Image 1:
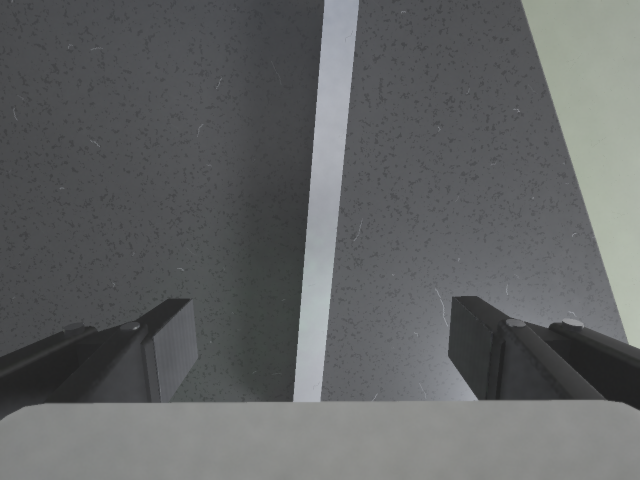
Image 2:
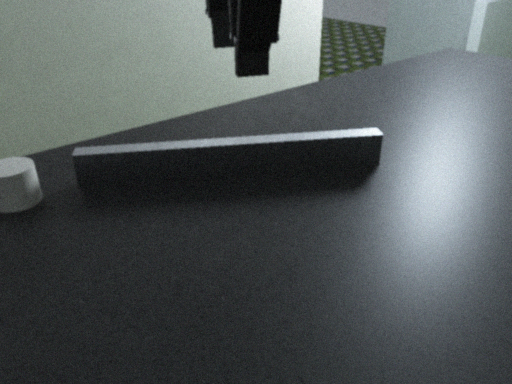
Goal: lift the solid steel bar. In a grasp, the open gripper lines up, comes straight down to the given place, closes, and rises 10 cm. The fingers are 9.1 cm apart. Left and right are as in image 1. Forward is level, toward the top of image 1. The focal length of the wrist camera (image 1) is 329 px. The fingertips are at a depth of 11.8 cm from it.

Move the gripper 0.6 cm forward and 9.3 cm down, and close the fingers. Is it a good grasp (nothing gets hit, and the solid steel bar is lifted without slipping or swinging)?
Yes.
